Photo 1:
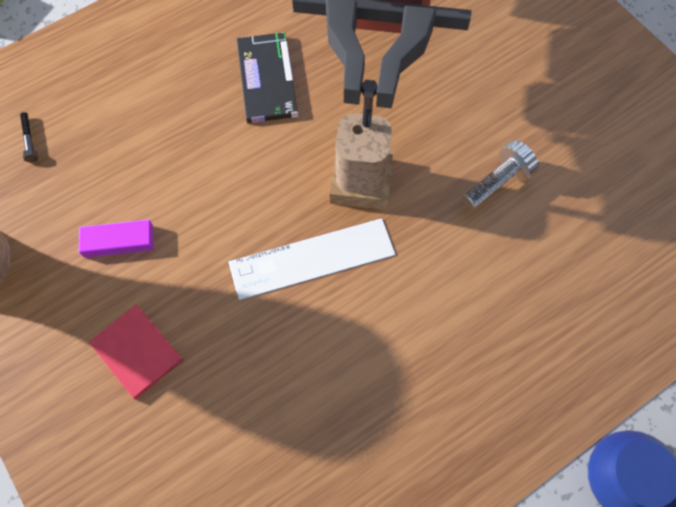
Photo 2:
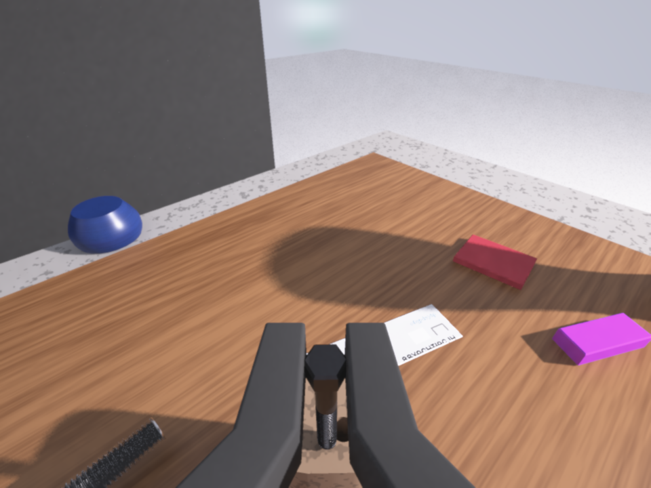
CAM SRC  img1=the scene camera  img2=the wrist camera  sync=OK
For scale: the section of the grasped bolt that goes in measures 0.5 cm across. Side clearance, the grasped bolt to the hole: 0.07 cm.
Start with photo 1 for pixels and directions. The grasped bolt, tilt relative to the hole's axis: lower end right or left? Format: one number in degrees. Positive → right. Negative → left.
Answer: -1
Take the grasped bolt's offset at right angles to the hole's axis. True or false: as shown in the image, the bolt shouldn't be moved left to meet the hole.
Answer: False
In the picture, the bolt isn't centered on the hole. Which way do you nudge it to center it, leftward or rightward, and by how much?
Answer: Leftward, 4.5 mm
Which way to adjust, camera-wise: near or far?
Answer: Near.
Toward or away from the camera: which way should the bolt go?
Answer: Toward the camera
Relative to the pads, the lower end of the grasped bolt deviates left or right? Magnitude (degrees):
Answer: Left, 1°
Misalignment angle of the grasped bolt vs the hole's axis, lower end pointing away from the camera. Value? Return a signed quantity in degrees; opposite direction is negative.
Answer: 0
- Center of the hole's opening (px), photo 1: [358, 129]
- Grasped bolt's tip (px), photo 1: [366, 124]
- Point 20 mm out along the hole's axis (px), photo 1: [358, 107]
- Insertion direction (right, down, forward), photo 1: [0.01, 0.39, 0.92]
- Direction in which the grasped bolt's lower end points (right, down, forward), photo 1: [0.00, 0.39, 0.92]
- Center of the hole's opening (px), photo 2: [343, 429]
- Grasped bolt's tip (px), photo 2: [327, 439]
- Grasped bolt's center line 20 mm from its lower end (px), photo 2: [326, 397]
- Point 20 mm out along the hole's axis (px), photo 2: [346, 387]
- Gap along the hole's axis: 1.3 mm
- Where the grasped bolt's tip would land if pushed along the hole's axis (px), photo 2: [327, 441]
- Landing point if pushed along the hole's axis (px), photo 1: [366, 125]
